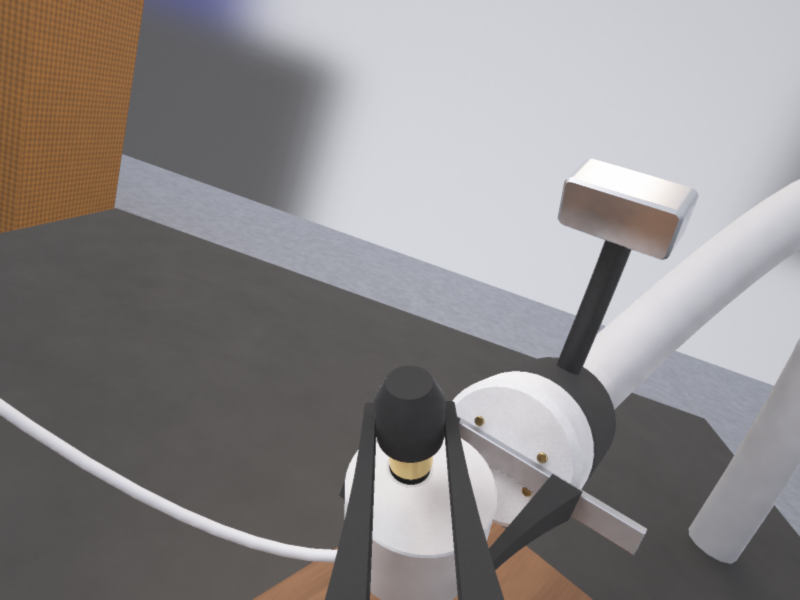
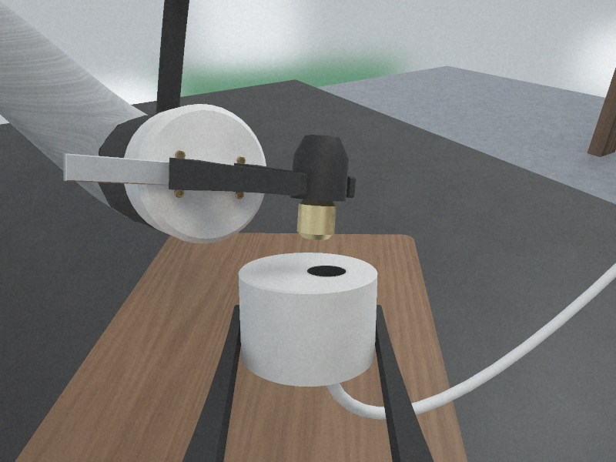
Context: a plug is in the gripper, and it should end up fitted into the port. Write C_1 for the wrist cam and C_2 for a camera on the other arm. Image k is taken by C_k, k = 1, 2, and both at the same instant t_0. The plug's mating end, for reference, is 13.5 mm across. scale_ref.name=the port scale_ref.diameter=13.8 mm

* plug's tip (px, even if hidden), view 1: (411, 464)
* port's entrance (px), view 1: (409, 467)
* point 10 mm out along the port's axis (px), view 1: (412, 447)
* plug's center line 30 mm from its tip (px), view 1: (409, 396)
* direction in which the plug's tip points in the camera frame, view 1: [0.03, 0.81, 0.59]
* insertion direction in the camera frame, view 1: [-0.07, 0.81, 0.58]
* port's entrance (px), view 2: (326, 271)
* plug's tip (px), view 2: (315, 237)
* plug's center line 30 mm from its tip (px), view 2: (321, 153)
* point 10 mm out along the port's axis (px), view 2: (326, 243)
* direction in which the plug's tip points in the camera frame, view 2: [-0.07, 0.99, 0.13]
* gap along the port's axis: 10.7 mm
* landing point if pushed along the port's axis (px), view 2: (315, 266)
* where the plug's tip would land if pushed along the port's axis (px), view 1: (408, 485)
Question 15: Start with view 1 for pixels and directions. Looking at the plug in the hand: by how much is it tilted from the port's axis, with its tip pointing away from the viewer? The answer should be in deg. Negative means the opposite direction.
1.3
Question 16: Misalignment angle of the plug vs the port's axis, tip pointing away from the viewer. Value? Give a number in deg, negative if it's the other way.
1.3
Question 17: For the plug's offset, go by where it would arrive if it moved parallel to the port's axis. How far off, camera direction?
7.1 mm too close to the camera.
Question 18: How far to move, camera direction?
7.1 mm away from the camera.
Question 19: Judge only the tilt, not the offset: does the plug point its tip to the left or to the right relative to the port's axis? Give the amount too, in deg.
right, 5.2°
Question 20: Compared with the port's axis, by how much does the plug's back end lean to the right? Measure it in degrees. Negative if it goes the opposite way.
-5.2
